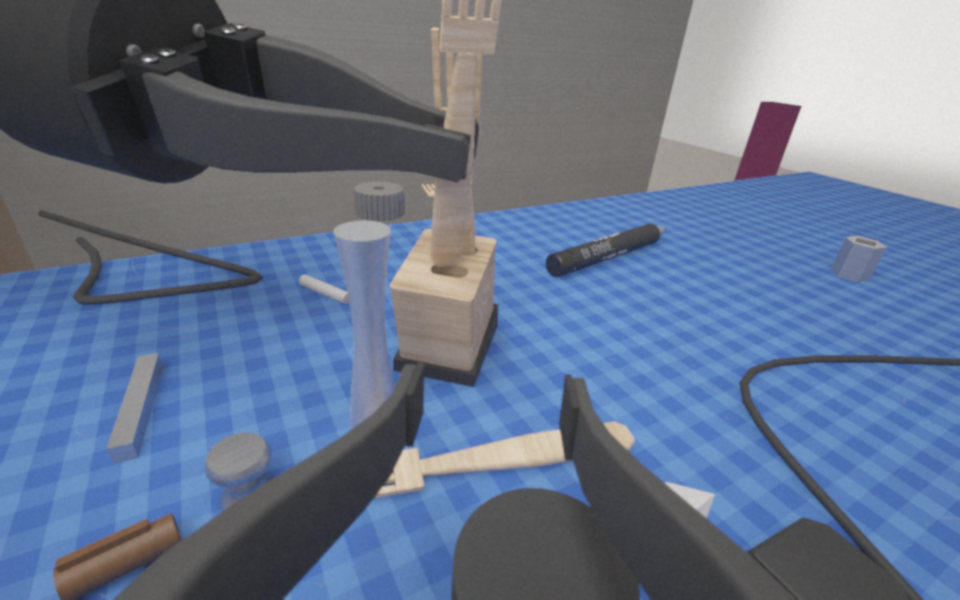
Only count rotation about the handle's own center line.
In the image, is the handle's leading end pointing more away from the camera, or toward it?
Away
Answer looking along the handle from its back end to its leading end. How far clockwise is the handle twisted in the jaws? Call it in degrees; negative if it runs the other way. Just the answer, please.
-32
